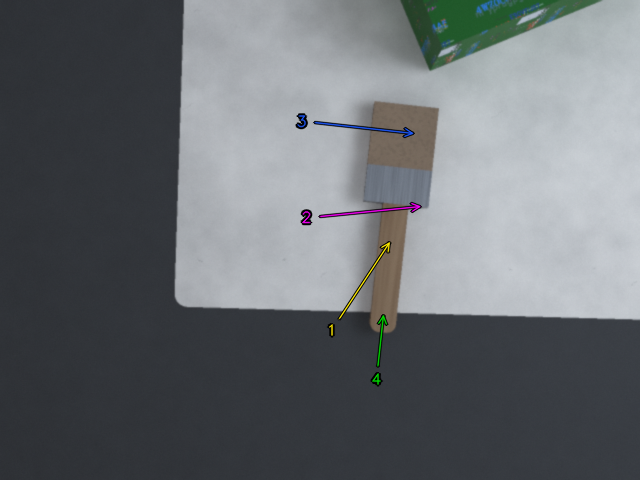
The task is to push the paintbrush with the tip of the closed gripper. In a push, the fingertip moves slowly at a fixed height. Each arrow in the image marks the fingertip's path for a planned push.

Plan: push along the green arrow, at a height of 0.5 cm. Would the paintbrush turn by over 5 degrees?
No
